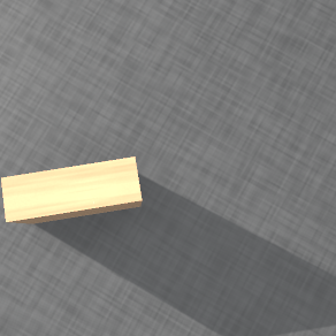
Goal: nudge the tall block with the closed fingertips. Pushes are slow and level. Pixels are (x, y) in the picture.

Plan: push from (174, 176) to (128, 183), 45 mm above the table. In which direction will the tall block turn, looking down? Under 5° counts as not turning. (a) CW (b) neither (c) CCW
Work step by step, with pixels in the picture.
In the picture, it goes mostly left.
The center of mass is at (78, 193).
The push's line passes through the center of mass.
Pushing left, through the center of mass, slides it with almost no turn.
Answer: b
